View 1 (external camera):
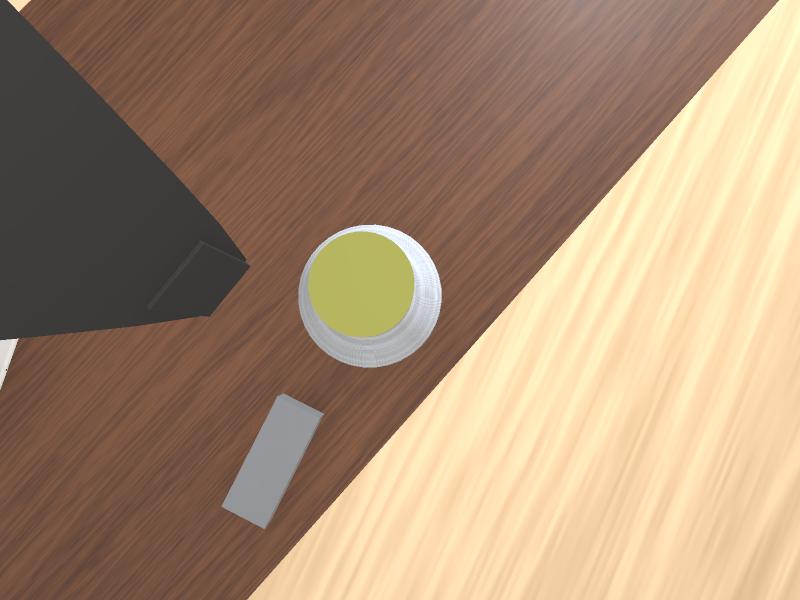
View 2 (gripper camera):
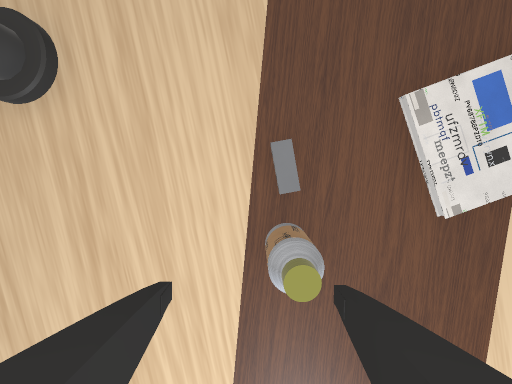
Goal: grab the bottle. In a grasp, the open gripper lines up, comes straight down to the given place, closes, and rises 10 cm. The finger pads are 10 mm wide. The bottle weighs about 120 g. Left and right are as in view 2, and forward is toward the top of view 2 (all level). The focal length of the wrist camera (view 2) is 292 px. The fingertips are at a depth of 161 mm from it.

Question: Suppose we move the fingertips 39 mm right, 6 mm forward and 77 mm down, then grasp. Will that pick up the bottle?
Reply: No.

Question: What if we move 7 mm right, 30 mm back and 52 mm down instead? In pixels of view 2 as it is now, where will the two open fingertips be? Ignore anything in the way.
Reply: [202, 301] and [323, 303]

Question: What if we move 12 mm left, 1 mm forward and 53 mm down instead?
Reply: [176, 258] and [297, 260]

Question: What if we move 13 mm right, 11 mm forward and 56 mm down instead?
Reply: [211, 243] and [331, 246]

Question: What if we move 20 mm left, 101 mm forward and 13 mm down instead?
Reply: [138, 108] and [295, 111]

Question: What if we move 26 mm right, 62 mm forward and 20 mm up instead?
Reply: [212, 178] and [403, 182]

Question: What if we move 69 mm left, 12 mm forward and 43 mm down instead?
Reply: [88, 247] and [217, 250]

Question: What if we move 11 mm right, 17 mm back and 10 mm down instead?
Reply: [196, 310] and [347, 313]
